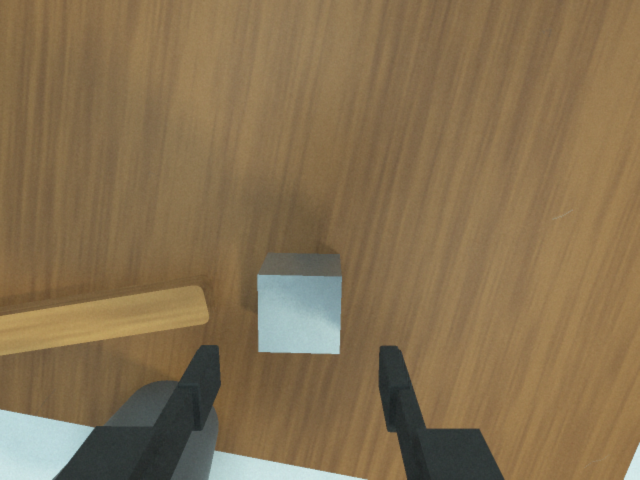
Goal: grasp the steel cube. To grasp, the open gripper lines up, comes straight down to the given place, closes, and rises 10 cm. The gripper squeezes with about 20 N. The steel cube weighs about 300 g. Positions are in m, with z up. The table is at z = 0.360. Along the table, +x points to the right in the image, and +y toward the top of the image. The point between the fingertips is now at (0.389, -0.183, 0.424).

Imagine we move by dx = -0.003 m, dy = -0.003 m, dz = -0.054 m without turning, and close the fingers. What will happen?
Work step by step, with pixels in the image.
Open fingertips: (238, 314) and (359, 314)
Their height above the table: 0.010 m
Way in: clear.
The fingers overlap it by 0.024 m from their tips.
Width at the pads: 0.033 m
Once gripped, the pads press on it head-on.
Weight: about 300 g
Center of mass: (301, 300), 0.010 m horizontally from the middle of where it's gripped
The pads can hold that.
Answer: It's held firmly, and lifts cleanly.
